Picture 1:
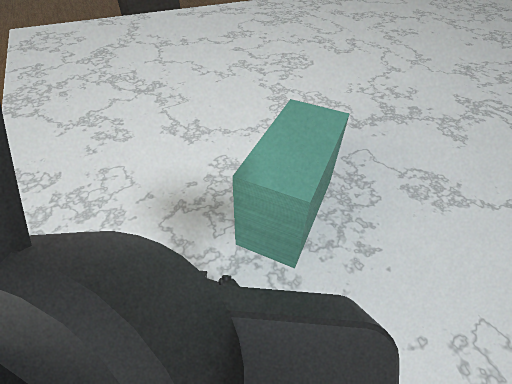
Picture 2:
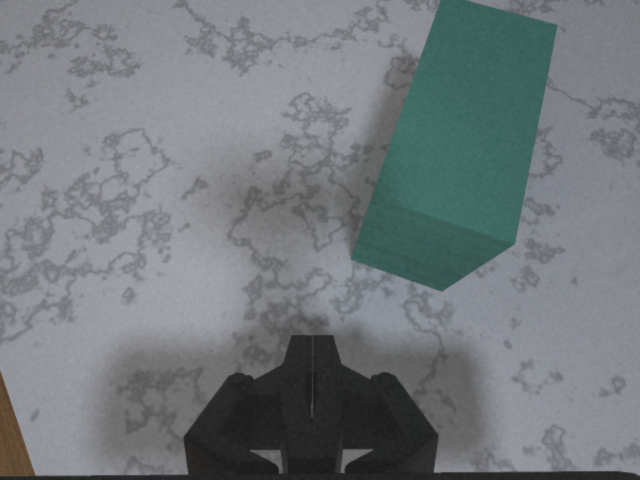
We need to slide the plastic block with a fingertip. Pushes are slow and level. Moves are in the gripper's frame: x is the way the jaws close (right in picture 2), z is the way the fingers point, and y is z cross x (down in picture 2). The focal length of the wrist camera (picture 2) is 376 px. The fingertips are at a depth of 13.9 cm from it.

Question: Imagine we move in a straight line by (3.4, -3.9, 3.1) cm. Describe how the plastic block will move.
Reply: It slides along with almost no turn.
